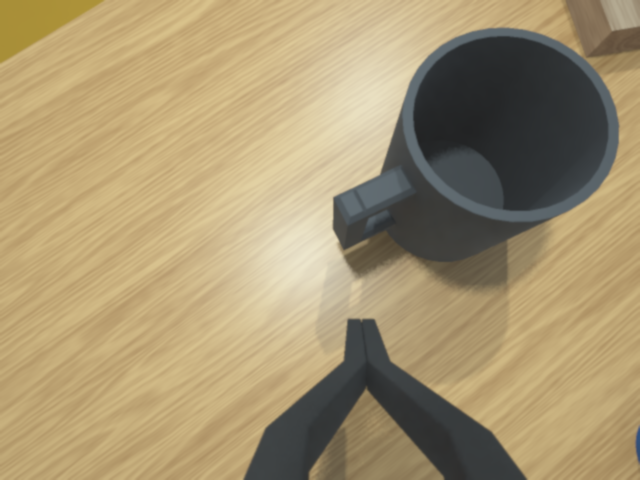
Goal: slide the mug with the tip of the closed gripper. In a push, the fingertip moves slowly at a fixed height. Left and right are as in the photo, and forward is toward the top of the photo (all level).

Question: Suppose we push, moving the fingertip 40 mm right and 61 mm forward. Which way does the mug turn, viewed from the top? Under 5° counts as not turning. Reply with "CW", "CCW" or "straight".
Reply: straight

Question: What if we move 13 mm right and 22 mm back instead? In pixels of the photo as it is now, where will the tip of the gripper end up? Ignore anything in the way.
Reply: (401, 399)

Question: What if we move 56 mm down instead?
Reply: (352, 329)

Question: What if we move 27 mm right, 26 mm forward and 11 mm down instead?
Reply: (426, 261)

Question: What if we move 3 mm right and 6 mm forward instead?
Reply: (368, 315)

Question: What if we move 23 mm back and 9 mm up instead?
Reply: (364, 409)

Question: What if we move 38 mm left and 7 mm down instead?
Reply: (255, 331)

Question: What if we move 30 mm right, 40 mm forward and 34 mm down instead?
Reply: (419, 239)
